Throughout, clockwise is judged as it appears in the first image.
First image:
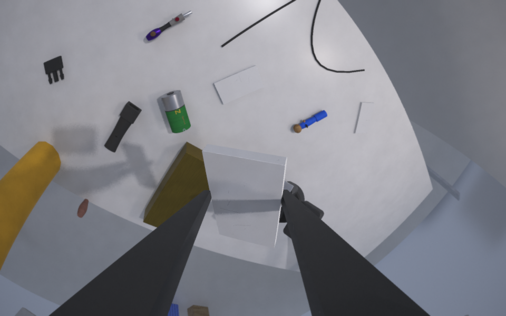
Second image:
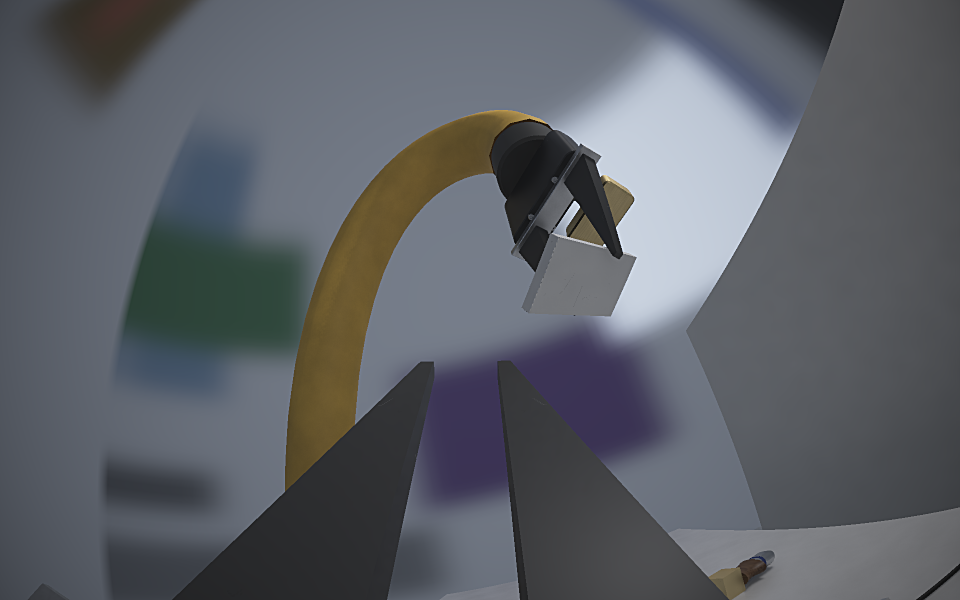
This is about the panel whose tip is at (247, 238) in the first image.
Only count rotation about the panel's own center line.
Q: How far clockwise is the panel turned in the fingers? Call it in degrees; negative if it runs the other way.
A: +17

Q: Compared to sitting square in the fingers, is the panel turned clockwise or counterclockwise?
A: Clockwise
